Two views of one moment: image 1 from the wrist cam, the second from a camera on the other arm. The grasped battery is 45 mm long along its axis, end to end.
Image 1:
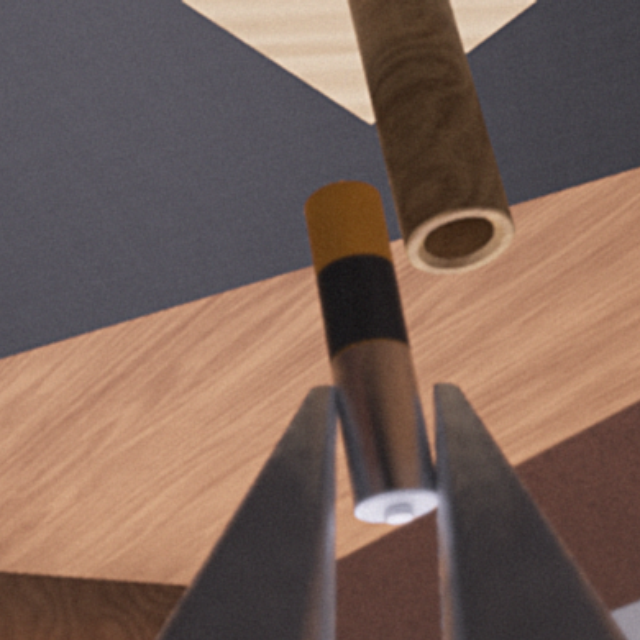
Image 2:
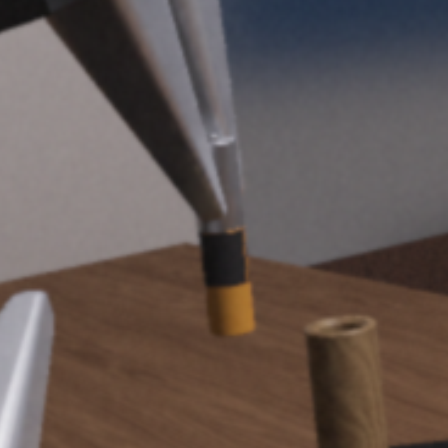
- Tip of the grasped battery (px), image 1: (342, 202)
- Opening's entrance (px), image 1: (460, 243)
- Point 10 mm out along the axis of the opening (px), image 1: (474, 297)
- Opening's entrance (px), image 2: (339, 324)
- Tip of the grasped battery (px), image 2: (232, 331)
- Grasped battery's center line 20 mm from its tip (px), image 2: (223, 246)
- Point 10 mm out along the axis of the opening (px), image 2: (335, 284)
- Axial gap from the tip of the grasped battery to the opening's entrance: 4.5 mm
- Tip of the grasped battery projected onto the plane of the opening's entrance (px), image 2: (234, 350)
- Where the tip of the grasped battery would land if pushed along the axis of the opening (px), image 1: (336, 175)

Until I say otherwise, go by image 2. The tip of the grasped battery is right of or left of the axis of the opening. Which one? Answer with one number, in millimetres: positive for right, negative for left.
-25.5

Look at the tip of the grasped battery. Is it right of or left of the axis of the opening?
Left

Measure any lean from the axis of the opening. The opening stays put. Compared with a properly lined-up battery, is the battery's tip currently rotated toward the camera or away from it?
The tip is rotated 1.5° away from the camera.

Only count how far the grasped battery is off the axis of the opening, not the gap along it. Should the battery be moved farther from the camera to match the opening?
Yes

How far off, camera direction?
12.1 mm too close to the camera.

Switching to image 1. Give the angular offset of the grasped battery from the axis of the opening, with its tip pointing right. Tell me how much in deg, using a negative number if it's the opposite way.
1.3

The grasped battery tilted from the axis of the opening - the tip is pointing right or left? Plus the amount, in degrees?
1.3° right

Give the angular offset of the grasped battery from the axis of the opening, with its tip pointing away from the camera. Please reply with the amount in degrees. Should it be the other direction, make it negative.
-1.6
